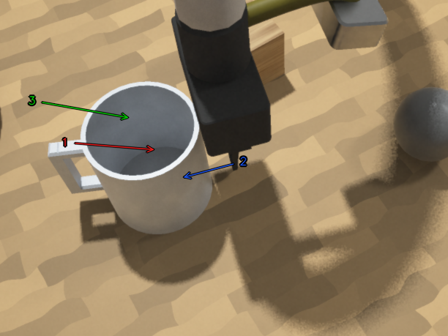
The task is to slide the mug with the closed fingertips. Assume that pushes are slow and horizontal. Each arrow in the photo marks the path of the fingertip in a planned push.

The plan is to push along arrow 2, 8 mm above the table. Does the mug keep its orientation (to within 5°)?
Yes
